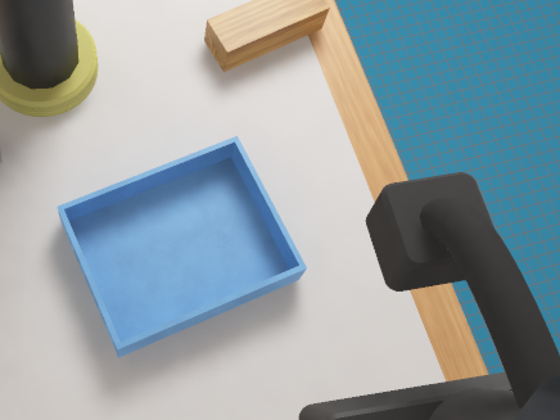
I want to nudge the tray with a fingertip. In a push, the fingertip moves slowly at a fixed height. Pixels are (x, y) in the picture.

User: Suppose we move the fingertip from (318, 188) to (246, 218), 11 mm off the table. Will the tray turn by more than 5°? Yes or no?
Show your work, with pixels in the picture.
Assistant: In the picture, it goes mostly left.
The center of mass is at (179, 246).
The push's line passes through the center of mass.
Pushing left, through the center of mass, slides it with almost no turn.
Answer: No
